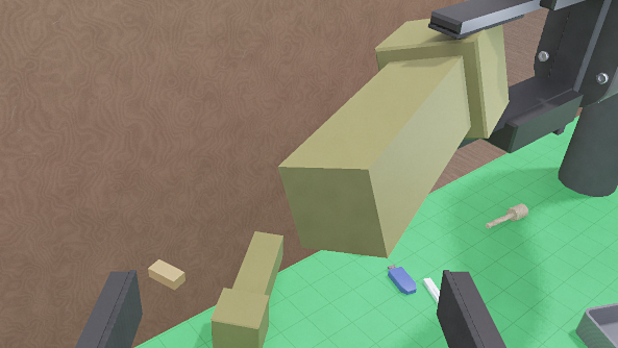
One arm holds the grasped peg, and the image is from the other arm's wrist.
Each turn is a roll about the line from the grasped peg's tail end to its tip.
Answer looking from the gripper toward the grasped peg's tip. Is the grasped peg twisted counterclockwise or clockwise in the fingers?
Clockwise

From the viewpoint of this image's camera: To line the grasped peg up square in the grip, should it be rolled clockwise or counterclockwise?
Clockwise

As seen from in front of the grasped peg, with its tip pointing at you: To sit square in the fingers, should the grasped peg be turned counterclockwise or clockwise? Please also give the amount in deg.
18 degrees clockwise
